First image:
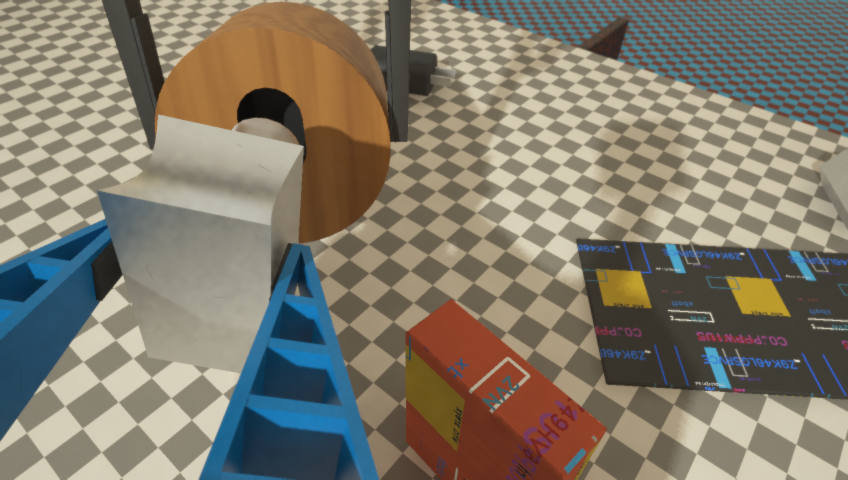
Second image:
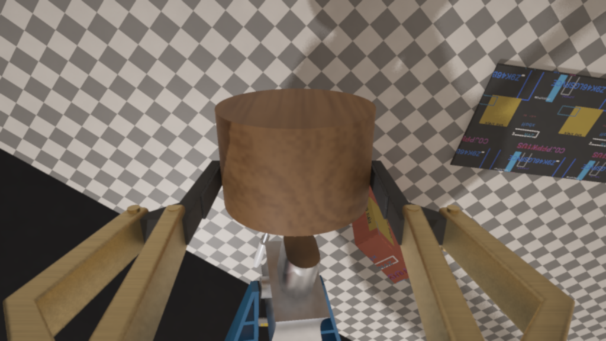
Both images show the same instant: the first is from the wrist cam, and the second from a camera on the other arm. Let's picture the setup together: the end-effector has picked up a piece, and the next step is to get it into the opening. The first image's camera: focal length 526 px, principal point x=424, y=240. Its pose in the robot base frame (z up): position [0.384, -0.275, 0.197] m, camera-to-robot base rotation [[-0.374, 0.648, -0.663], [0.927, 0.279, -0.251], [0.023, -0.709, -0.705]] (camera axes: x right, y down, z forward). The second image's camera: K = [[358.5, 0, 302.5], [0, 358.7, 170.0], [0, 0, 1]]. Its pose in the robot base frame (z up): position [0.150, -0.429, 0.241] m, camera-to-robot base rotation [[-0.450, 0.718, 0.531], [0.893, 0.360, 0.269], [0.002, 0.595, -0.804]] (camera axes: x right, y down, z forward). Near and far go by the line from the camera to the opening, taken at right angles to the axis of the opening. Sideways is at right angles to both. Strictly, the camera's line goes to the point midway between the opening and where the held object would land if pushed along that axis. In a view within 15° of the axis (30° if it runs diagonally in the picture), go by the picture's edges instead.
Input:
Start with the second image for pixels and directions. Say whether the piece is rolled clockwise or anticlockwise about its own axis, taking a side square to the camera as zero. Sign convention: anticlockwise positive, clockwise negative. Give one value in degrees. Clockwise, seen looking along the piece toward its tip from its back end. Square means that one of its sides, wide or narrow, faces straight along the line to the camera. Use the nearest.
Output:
-21
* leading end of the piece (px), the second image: x=301, y=247
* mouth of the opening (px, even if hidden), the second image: x=295, y=200
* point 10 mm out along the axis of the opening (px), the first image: x=267, y=146
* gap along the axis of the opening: 28.3 mm
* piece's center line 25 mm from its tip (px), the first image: x=238, y=220

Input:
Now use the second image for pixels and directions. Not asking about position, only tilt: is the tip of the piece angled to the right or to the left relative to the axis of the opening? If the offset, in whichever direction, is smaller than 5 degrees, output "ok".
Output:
right

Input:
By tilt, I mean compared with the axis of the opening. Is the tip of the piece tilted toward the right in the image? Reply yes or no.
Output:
yes
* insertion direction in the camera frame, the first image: [-0.08, -0.54, 0.84]

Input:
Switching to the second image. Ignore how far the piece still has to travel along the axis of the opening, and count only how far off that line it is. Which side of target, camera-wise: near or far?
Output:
Near.

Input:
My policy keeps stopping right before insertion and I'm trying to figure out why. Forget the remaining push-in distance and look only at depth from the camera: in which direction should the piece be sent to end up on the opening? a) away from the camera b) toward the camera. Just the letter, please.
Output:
a

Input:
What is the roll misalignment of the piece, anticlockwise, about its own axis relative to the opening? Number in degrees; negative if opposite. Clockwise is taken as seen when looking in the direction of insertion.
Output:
-12
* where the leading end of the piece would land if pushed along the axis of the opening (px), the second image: x=301, y=202
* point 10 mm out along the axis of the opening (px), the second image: x=295, y=216
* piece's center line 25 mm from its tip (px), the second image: x=295, y=275
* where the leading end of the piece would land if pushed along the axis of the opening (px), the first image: x=281, y=125
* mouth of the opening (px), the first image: x=272, y=134
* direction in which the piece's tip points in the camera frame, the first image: [0.08, -0.70, 0.71]

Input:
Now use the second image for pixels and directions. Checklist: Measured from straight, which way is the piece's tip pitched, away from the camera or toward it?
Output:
The tip is pitched 12° toward the camera.

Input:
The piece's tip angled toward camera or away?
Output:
toward
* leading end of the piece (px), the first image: x=267, y=161

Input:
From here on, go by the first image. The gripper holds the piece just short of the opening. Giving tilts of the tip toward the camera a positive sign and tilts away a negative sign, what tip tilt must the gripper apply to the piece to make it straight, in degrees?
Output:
-15°

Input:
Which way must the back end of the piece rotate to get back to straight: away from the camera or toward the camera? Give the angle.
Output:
Toward the camera, 15°
